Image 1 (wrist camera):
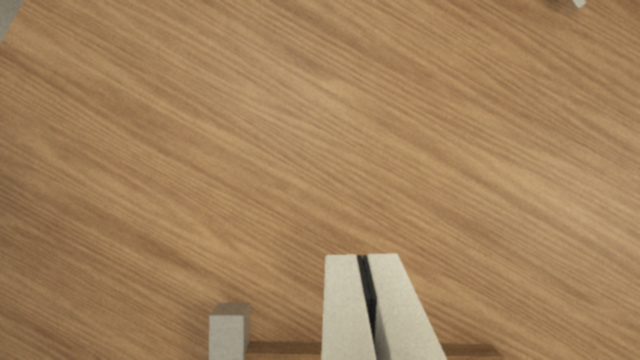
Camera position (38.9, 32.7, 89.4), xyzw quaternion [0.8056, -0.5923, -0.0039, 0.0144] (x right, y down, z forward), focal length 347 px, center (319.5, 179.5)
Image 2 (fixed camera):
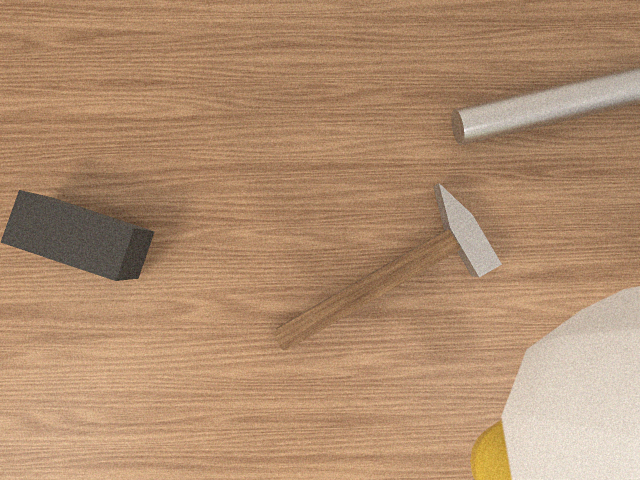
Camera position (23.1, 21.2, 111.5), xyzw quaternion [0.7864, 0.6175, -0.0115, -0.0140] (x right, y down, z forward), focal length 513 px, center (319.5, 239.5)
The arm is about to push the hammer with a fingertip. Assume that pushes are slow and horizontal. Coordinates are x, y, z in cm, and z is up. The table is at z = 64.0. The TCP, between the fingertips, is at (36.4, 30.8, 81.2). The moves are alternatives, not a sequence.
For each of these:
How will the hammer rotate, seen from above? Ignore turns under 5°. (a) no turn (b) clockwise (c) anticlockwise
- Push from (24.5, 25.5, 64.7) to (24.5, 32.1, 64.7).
c
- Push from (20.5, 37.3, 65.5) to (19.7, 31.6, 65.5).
c
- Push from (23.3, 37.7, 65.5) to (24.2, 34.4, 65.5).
a
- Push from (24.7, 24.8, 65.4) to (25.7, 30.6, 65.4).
c
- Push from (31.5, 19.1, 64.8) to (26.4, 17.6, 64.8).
b
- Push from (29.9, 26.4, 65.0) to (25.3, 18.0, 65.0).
b
